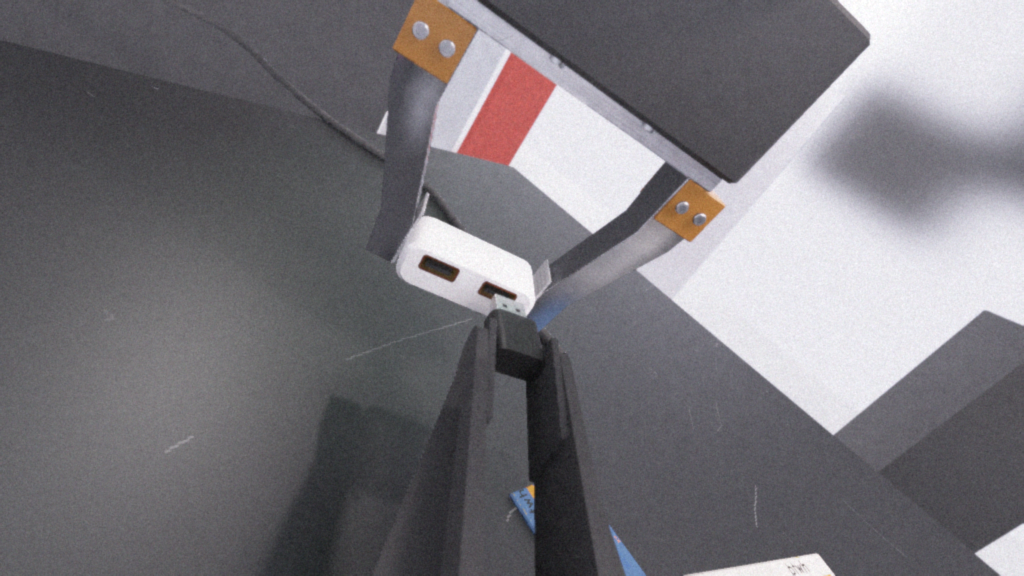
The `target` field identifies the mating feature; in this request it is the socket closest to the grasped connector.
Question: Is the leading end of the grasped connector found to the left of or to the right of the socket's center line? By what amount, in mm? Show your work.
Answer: Tip at [506, 303], socket at [497, 294]
Gap along the axis ≈ 3.0 mm
Pushed straight in, it lands at [506, 298]
Its miss has a component of 8.8 px to the right
Scale that way ≈ 2.74 px/mm
Offset = 8.8 / 2.74 = 3.2 mm
=> Right, 3.2 mm
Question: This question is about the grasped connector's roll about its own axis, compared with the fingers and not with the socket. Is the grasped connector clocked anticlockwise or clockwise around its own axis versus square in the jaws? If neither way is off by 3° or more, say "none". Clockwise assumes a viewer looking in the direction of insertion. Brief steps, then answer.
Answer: Across its tip, its midline runs from [492, 297] to [521, 308]
Square in the fingers, that would run from [491, 299] to [521, 307]
So it's rolled about 6° clockwise
=> Clockwise
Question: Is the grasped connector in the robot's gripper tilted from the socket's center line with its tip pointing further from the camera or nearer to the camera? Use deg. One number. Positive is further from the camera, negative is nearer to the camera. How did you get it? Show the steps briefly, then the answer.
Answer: Tip at [506, 303]
30 mm back along its center line: [516, 360]
If it were straight, that would be at [508, 360]
The difference has a component of 0.6 px further from the camera
At about 2.39 px/mm, that's 0.6 / 2.39 = 0.3 mm
Its rear end leans asin(0.3 / 30) = 1° that way, so its tip points nearer to the camera
=> -1
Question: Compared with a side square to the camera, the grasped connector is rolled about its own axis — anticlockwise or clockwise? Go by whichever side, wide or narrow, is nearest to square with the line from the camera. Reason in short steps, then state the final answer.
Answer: Across its tip, its midline runs from [492, 297] to [521, 308]
Square to the camera, that would run from [490, 306] to [523, 300]
So it's rolled about 36° clockwise
=> Clockwise
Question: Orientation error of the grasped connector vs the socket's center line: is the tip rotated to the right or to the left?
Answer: Left
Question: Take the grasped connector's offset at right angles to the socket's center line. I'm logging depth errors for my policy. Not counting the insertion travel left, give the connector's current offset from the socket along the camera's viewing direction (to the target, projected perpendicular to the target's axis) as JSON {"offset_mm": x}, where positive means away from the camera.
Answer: {"offset_mm": 2.0}
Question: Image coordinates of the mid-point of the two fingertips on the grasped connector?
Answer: [511, 350]
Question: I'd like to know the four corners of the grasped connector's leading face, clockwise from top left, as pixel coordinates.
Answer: [494, 293], [524, 304], [518, 313], [489, 302]
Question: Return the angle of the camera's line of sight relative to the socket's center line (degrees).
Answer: 35°
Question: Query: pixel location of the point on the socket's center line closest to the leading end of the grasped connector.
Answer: [497, 299]
